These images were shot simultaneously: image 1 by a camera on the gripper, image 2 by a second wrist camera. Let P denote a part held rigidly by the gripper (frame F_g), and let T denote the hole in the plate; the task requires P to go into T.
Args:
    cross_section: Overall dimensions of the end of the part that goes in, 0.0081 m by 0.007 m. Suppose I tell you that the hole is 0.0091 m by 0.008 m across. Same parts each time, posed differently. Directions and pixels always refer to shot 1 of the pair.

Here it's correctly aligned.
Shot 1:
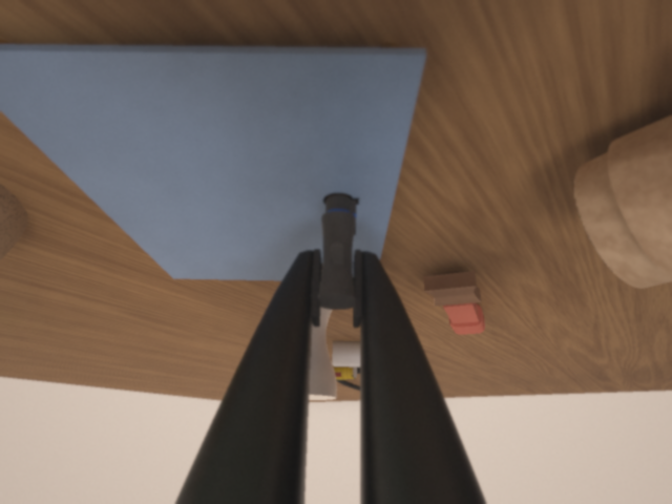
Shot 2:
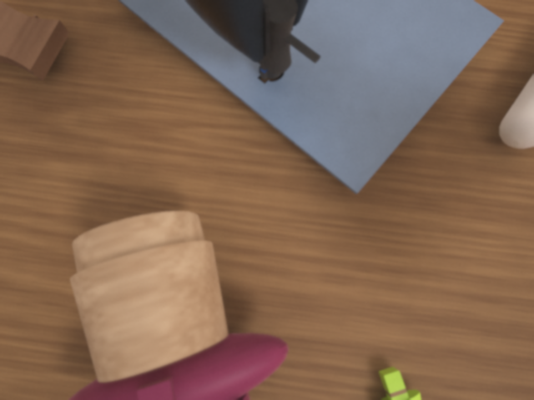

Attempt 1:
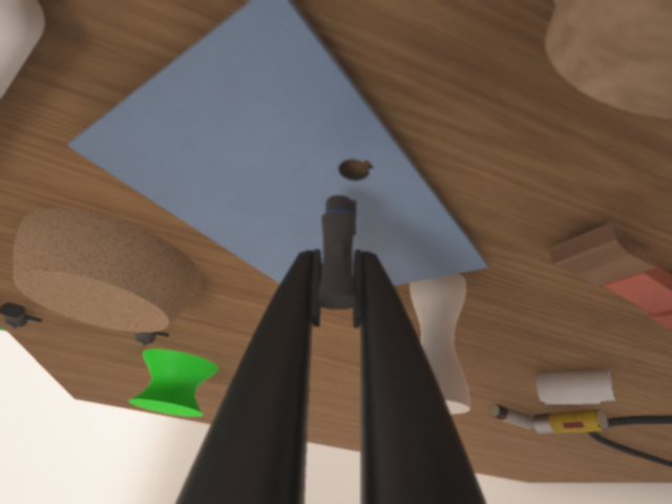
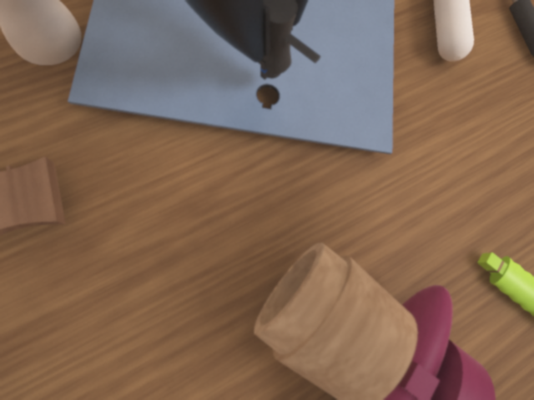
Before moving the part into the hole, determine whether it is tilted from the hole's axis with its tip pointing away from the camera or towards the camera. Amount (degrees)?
7 degrees towards
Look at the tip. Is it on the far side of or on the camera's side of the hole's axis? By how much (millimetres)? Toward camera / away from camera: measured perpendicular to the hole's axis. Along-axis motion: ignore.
3.2 mm to the far side
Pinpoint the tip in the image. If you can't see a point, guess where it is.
x=338, y=201
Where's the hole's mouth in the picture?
x=353, y=170
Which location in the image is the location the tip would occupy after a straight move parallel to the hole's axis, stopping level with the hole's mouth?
x=342, y=176
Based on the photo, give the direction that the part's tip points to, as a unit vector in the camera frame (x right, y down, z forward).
[0.02, -0.91, 0.40]
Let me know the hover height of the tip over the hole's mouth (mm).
8.8

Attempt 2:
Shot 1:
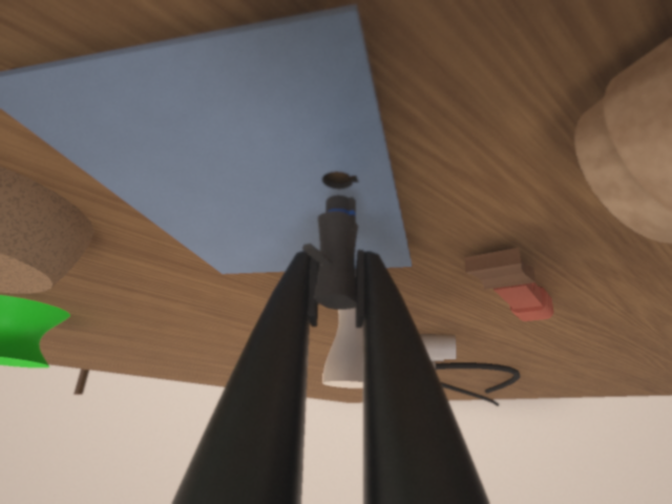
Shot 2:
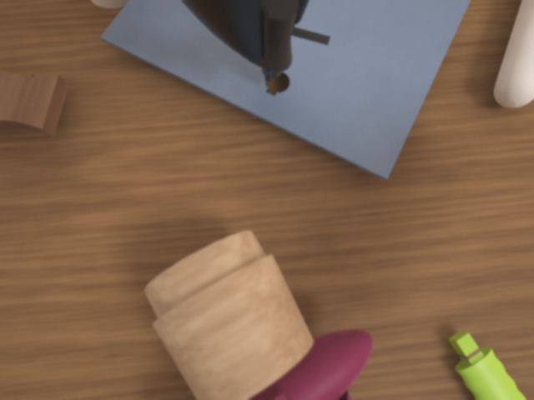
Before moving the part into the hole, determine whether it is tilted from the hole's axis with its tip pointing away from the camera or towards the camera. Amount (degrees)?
0 degrees
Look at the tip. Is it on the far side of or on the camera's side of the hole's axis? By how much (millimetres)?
2.4 mm to the far side
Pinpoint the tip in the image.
x=338, y=201
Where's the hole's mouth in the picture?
x=337, y=180
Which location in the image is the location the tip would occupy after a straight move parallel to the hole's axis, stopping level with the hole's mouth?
x=339, y=185
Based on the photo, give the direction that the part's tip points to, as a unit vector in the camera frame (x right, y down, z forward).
[0.02, -0.91, 0.40]
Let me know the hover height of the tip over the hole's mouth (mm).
5.0

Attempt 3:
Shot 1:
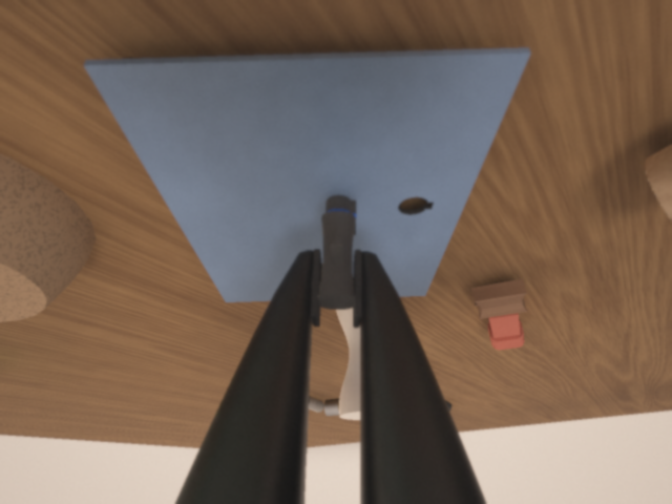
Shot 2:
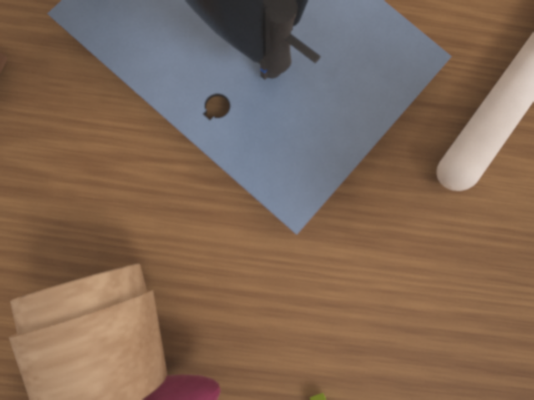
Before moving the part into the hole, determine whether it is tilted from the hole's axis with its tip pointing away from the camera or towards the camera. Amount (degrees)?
5 degrees towards
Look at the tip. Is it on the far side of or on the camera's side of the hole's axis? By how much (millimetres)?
8.1 mm to the camera's side
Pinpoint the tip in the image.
x=338, y=201
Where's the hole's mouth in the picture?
x=413, y=206
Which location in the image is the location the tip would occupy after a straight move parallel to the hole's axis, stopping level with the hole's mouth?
x=338, y=197
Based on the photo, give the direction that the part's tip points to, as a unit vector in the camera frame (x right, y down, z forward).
[0.02, -0.91, 0.40]
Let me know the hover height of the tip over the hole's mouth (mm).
1.5

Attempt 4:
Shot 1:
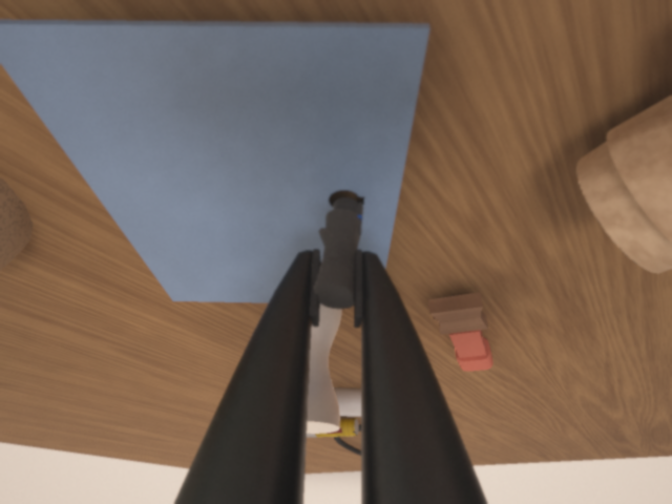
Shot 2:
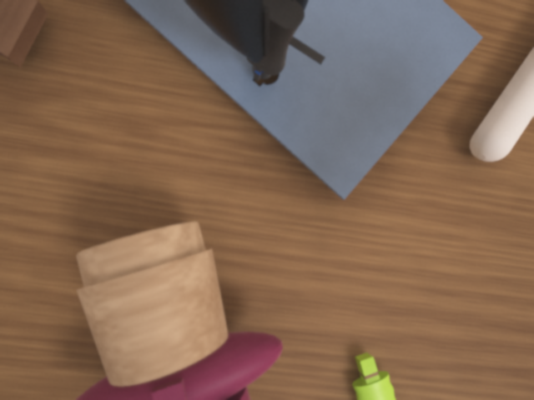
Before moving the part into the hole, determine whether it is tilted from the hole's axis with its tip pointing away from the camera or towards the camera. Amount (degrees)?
0 degrees
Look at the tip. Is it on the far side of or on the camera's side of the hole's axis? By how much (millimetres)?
1.5 mm to the far side
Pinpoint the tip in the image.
x=346, y=205
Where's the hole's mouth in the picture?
x=344, y=200
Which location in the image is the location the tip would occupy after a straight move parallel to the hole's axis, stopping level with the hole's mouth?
x=346, y=204
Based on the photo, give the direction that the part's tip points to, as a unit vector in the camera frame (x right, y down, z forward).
[0.12, -0.83, 0.54]
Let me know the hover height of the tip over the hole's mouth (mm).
0.5

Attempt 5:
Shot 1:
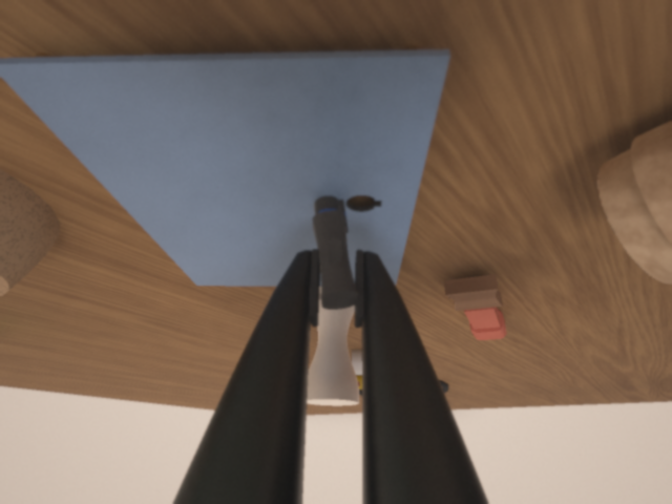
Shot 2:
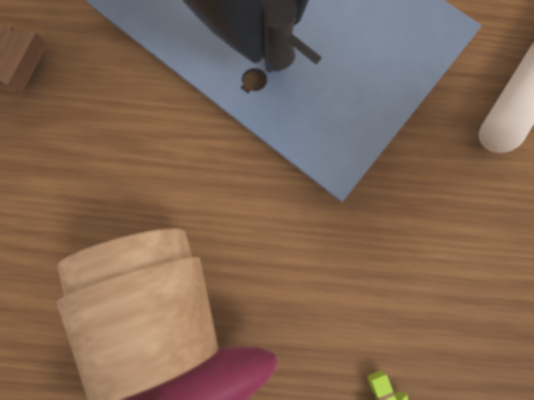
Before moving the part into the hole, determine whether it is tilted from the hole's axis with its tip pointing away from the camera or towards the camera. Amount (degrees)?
1 degree away
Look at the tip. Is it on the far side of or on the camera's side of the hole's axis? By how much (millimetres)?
1.6 mm to the camera's side
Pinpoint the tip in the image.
x=326, y=202
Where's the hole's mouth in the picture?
x=361, y=203
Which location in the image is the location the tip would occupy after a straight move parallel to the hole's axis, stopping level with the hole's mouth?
x=326, y=200
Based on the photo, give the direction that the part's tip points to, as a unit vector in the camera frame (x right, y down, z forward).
[-0.12, -0.89, 0.44]
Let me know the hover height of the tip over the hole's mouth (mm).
0.8
